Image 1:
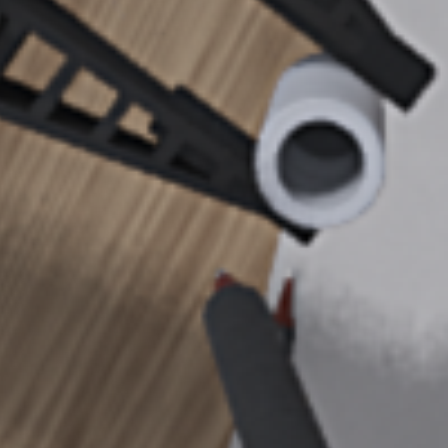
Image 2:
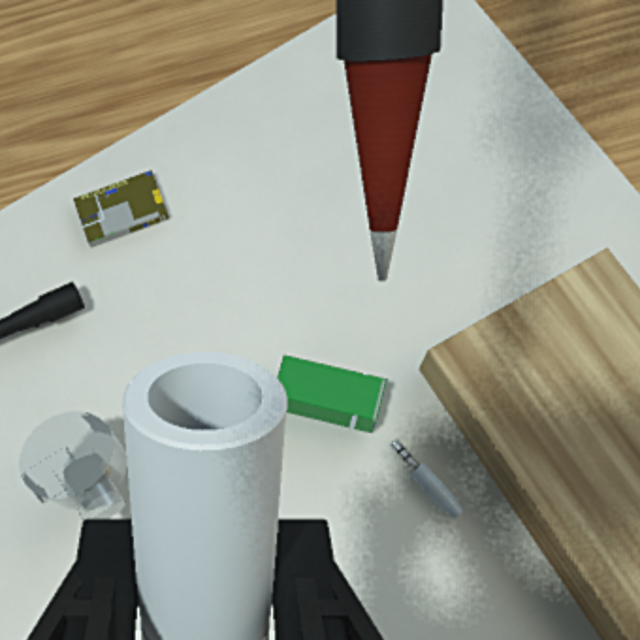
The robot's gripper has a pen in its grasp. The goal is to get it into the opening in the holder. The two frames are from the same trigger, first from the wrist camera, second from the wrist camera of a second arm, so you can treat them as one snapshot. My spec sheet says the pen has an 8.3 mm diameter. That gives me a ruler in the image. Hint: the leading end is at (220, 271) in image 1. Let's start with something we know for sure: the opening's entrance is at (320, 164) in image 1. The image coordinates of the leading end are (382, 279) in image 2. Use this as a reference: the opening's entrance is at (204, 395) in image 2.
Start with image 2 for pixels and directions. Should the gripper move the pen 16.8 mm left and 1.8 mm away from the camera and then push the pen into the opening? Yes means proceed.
No. Swing the pen's tail end 6° right and 9° toward the camera, pivoting on its leading end. Then make that move, and guide it straight in.
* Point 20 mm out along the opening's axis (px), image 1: (316, 196)
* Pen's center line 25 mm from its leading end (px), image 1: (242, 331)
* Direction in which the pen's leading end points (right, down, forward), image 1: [-0.23, -0.42, 0.88]
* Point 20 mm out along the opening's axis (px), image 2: (204, 219)
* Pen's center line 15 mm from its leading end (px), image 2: (386, 106)
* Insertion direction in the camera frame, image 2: [0.00, 0.77, 0.64]
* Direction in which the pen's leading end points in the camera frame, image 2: [0.09, 0.86, 0.50]
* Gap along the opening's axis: 15.7 mm
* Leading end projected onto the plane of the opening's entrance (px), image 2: (361, 415)
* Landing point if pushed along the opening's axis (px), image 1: (229, 242)
